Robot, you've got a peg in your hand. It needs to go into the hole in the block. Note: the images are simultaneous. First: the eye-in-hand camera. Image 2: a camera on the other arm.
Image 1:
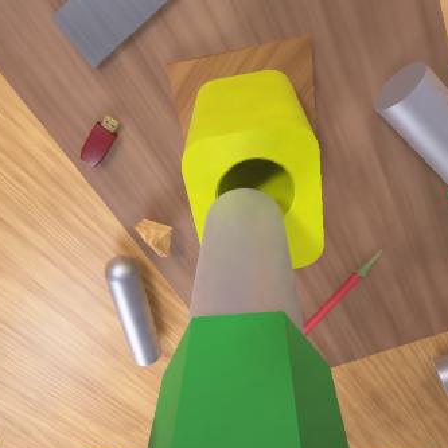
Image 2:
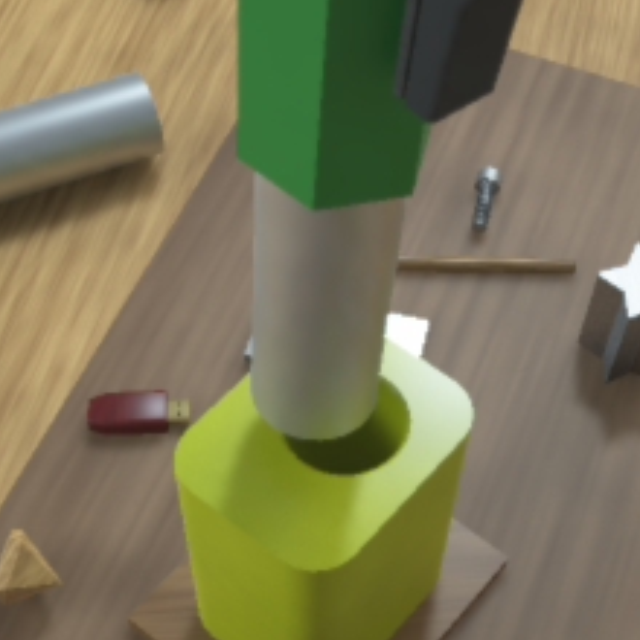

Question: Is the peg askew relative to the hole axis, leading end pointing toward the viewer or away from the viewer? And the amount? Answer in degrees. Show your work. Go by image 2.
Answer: If it were straight, the peg would be seen about 35° from end-on
It's seen about 39° from end-on
Its tail end leans 39 - 35 = 4° away from the viewer, so its leading end points toward the viewer
Answer: Toward, 4°

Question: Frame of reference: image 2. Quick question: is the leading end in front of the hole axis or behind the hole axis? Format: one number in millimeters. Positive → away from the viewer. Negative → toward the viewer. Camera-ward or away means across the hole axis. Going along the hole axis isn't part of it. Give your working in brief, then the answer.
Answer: Image 2: leading end at [313, 389], hole at [344, 419]
Image 1: leading end at [244, 224], hole at [256, 196]
Let g be the gap along the axis, d the offset away from image 2's camera, and s the offset to the right in image 2
s ≈ -7.4 mm
In image 2 it looks 6.6 mm out along the axis: 0.55 g + 0.84 d + 0.02 s = 6.6
In image 1 it looks 10.1 mm out along the axis: 0.47 g - 0.67 d - 0.57 s = 10.1
Solving: g = 12.4 mm, d = -0.1 mm
Answer: -0.1

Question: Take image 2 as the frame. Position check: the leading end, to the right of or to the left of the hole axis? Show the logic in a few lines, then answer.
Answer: Leading end at [313, 389], hole at [344, 419]
Gap along the axis ≈ 12.3 mm
Pushed straight in, it lands at [313, 418]
Its miss has a component of 30.9 px to the left
Scale that way ≈ 4.19 px/mm
Offset = 30.9 / 4.19 = 7.4 mm
Answer: Left

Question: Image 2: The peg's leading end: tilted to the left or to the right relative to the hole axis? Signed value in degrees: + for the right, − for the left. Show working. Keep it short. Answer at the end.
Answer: Leading end at [313, 389]
50 mm back along its center line: [328, 230]
If it were straight, that would be at [315, 243]
The difference has a component of 11.9 px to the right
At about 5.09 px/mm, that's 11.9 / 5.09 = 2.3 mm
Its tail end leans asin(2.3 / 50) = 3° that way, so its leading end points to the left
Answer: -3
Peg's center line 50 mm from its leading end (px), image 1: [244, 309]
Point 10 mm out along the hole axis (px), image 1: [257, 208]
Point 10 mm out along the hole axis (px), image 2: [345, 395]
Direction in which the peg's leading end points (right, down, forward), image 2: [-0.11, 0.57, 0.82]
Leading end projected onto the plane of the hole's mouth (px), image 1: [243, 208]

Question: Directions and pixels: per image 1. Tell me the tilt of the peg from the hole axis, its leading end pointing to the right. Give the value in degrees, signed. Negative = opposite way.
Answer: +1
